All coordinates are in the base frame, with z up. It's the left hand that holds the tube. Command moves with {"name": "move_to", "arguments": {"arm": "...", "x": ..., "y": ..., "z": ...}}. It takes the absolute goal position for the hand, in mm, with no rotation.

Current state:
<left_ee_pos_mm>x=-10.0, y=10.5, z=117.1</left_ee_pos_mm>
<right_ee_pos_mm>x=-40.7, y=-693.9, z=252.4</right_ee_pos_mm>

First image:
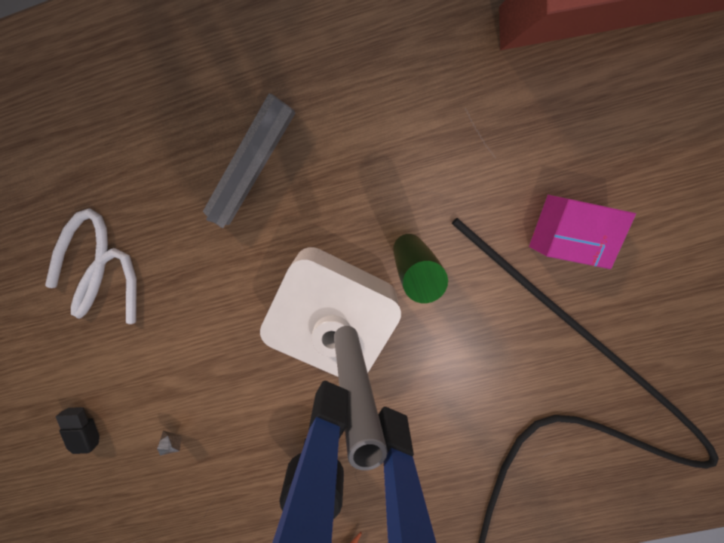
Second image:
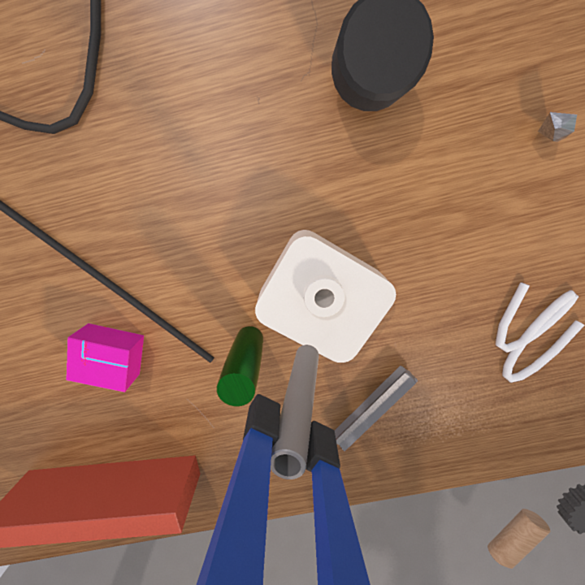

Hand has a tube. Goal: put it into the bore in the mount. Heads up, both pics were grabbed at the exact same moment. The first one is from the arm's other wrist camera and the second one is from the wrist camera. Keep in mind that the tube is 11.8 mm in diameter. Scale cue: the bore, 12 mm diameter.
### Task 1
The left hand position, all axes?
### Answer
x=-10.0, y=10.5, z=117.1

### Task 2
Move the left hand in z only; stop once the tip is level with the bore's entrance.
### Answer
{"name": "move_to", "arguments": {"arm": "left", "x": -10.0, "y": 10.5, "z": 85.0}}
